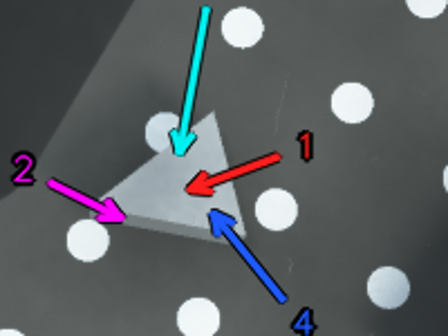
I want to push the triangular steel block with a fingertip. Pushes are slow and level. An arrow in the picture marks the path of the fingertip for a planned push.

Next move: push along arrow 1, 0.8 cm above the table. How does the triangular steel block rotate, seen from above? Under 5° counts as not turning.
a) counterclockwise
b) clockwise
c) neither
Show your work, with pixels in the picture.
The push goes from (276, 157) to (190, 189).
In the picture, it goes mostly left.
The center of mass is at (180, 190).
The push's line passes through the center of mass.
Pushing left, through the center of mass, slides it with almost no turn.
Answer: c
